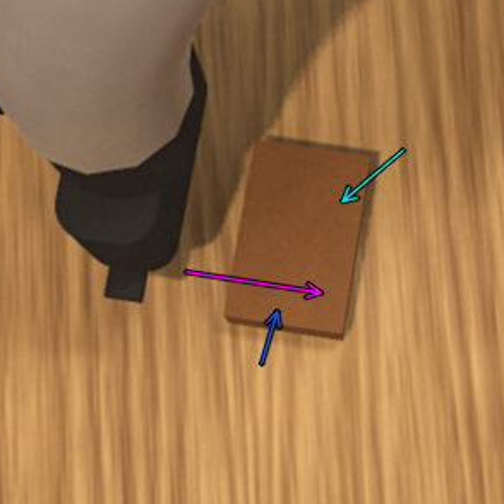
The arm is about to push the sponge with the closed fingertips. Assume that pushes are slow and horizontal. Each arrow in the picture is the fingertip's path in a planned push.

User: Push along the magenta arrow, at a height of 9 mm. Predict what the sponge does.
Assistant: It slides, and turns counterclockwise by about 40° (seen from above).

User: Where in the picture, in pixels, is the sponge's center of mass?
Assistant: (299, 240)

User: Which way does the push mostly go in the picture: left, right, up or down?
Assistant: right

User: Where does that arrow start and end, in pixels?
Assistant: From (186, 272) to (320, 292)
